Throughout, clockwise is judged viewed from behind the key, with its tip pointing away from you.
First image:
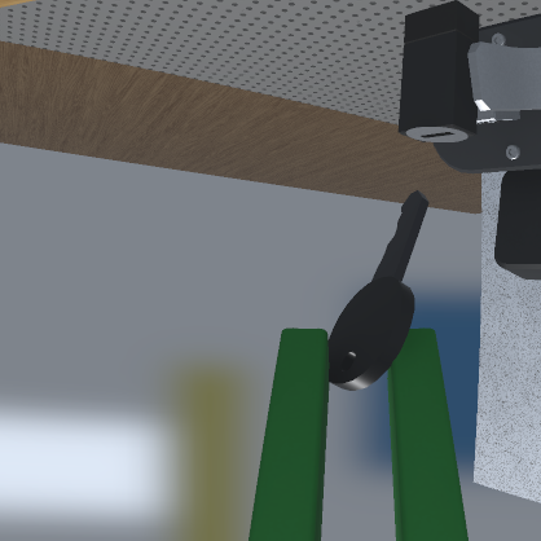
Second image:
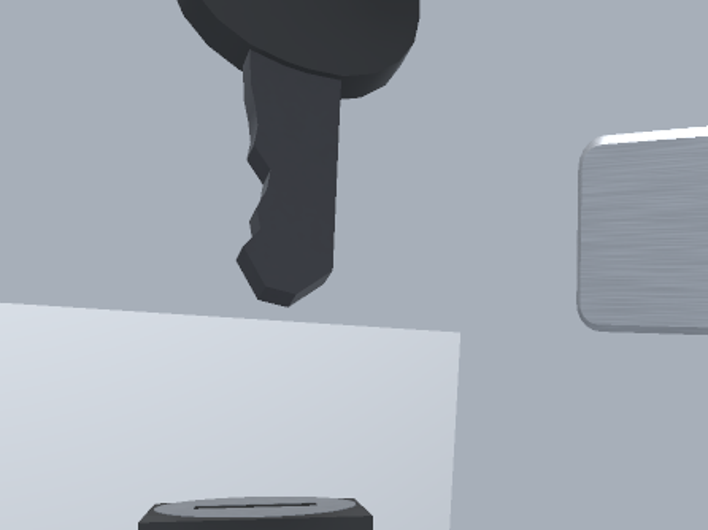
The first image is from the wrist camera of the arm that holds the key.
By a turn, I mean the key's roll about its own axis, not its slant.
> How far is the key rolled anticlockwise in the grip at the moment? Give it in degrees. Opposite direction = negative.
-35
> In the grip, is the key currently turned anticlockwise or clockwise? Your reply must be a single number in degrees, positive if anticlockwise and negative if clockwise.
-35
